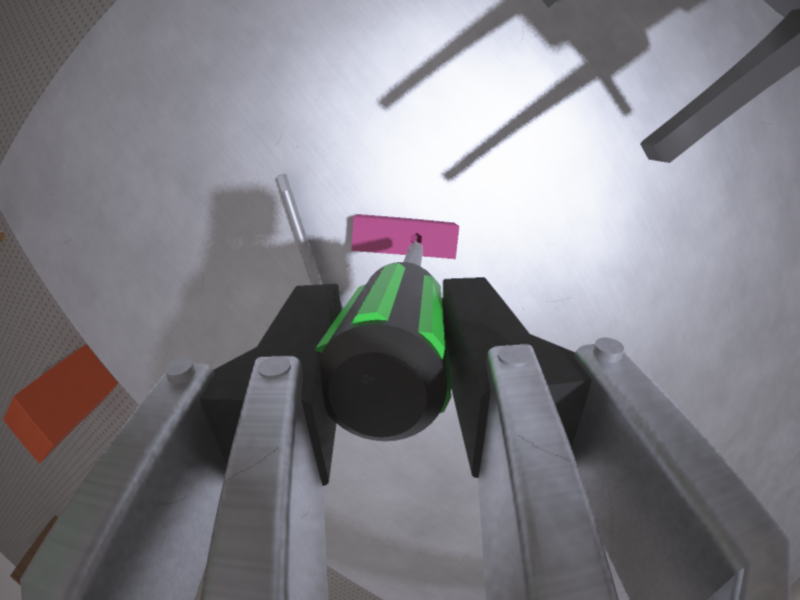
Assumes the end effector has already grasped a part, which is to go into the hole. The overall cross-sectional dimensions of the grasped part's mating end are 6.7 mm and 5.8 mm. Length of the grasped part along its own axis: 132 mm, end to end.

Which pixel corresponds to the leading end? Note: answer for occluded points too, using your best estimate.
(416, 248)

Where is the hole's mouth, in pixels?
(416, 239)

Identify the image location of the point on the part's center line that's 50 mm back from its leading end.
(409, 272)

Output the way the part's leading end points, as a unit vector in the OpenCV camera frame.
[0.08, -0.28, 0.96]

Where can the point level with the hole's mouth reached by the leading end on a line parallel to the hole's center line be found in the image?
(410, 235)

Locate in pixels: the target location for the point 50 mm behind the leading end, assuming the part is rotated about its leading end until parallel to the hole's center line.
(426, 274)

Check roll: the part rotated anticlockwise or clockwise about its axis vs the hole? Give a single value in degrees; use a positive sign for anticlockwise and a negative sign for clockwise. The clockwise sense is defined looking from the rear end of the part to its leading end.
7

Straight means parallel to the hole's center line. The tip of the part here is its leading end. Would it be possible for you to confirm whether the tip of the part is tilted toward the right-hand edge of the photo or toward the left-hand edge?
It is tilted toward the right-hand edge.

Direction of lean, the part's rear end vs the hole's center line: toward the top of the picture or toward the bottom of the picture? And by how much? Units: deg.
up, 1°

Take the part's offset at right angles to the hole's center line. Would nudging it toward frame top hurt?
Yes

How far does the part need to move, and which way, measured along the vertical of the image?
2.2 mm toward the bottom

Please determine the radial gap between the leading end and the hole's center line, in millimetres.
4.0 mm
